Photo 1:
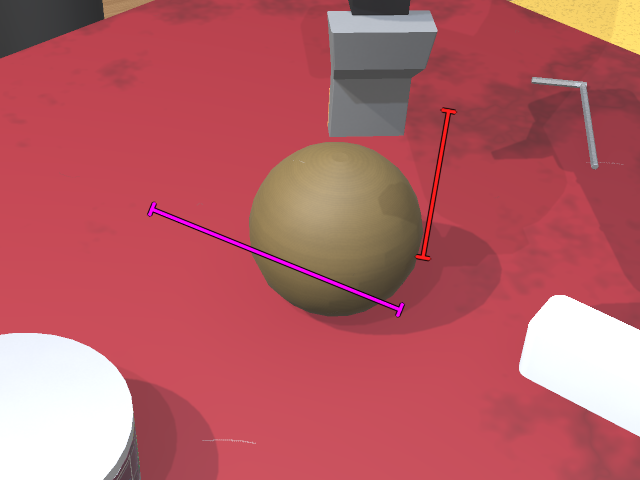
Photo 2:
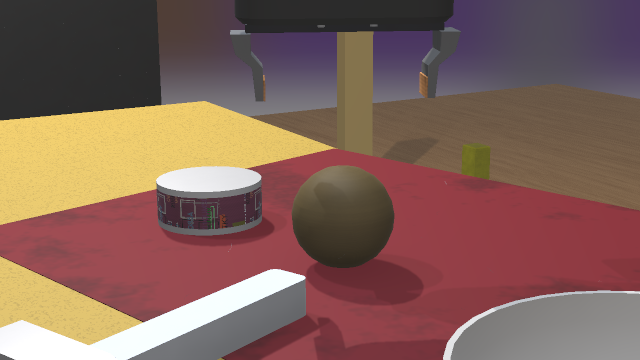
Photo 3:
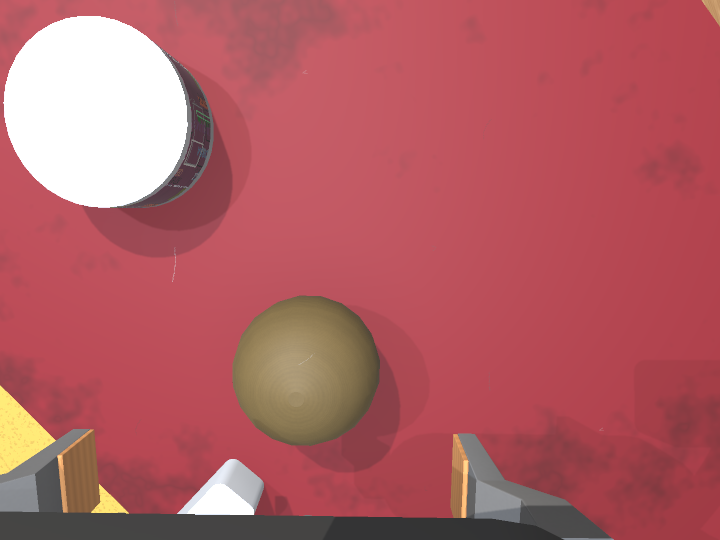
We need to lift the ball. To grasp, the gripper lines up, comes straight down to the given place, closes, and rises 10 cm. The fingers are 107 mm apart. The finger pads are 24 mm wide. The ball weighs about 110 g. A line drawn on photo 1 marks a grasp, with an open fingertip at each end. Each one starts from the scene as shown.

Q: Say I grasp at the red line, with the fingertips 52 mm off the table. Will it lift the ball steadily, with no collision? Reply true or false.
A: false

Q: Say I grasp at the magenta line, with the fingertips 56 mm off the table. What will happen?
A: The fingers miss it, and close on air.
